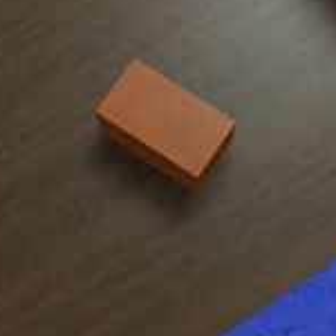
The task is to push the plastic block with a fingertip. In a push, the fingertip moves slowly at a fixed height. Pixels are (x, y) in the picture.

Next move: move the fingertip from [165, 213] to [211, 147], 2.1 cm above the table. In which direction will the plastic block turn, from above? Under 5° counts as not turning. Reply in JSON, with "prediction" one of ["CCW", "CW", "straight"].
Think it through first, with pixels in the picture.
In the picture, it goes mostly up.
The center of mass is at [165, 126]. Projected to the push's height, it's at [165, 120].
The push's line passes right of the center of mass.
Pushing up, right of the center of mass, turns it counterclockwise.
Answer: {"prediction": "CCW"}
